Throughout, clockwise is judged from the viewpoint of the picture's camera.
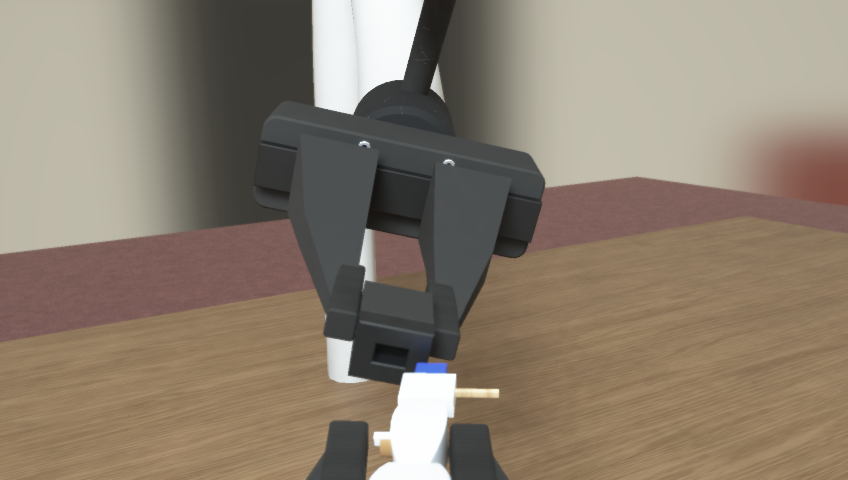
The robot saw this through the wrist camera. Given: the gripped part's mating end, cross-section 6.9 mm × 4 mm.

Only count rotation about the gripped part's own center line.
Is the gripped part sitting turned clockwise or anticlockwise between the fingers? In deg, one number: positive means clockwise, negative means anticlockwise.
-6
